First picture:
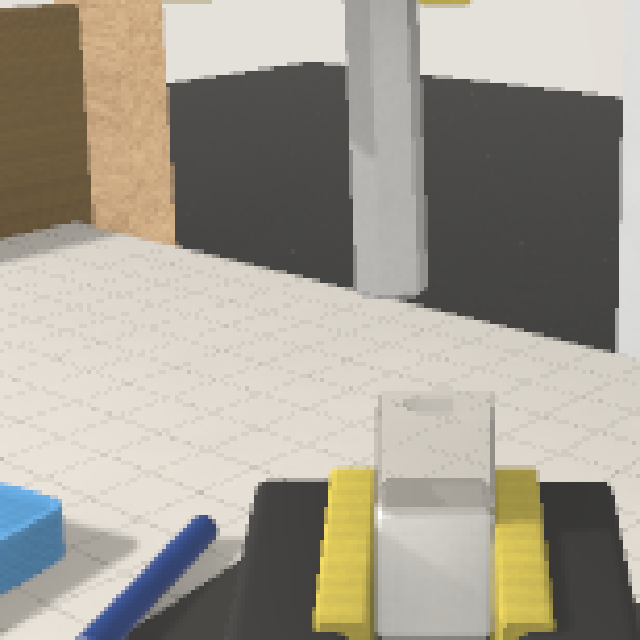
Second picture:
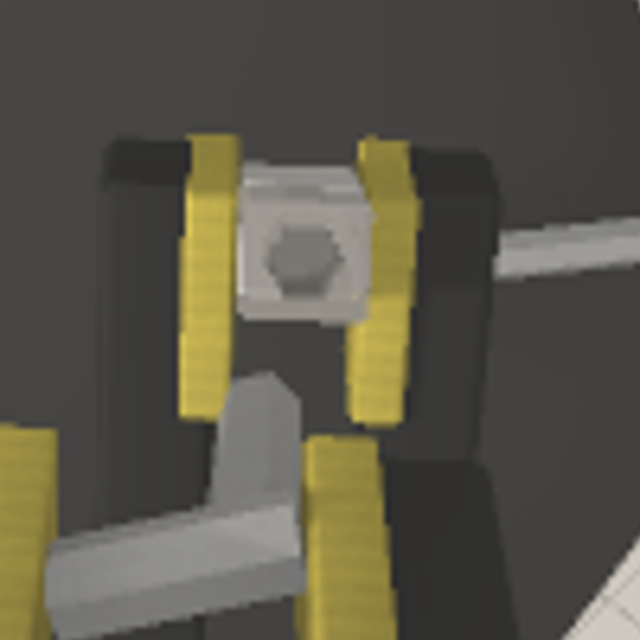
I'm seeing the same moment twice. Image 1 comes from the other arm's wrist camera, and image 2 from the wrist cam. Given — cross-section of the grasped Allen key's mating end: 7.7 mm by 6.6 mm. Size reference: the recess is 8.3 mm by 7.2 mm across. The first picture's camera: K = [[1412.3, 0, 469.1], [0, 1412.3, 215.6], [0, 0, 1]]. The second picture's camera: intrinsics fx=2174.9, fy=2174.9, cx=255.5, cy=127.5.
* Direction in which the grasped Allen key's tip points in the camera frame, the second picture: [0.02, -0.11, 0.99]
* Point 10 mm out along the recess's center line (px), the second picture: (310,282)
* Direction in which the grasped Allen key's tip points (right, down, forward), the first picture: [0.03, 0.99, 0.13]
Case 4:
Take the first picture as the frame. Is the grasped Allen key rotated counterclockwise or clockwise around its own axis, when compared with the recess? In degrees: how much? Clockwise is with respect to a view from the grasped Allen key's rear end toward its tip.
15° counterclockwise
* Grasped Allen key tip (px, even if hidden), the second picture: (259,409)
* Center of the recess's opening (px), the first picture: (435,405)
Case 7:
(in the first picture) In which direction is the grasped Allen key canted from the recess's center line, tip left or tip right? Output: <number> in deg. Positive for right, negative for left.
2
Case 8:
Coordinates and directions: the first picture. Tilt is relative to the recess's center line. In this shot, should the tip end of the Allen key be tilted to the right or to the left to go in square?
It should be tilted to the left.
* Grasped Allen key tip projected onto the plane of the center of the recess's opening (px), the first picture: (392,434)
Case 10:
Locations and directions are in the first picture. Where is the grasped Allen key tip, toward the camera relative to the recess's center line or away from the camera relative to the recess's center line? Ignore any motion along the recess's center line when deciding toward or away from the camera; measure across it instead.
Toward
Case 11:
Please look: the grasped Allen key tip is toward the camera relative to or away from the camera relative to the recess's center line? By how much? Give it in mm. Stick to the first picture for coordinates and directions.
11.1 mm toward
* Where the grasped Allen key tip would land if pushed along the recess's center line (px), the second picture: (255,370)
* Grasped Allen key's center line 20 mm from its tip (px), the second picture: (255,466)
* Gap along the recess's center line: 15.1 mm
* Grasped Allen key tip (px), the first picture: (392,293)
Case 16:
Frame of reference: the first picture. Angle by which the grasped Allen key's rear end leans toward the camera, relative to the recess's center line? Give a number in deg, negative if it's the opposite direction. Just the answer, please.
-1
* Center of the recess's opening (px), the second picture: (305,262)
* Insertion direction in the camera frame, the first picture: [-0.01, 0.99, 0.14]
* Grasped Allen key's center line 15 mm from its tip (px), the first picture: (386,149)
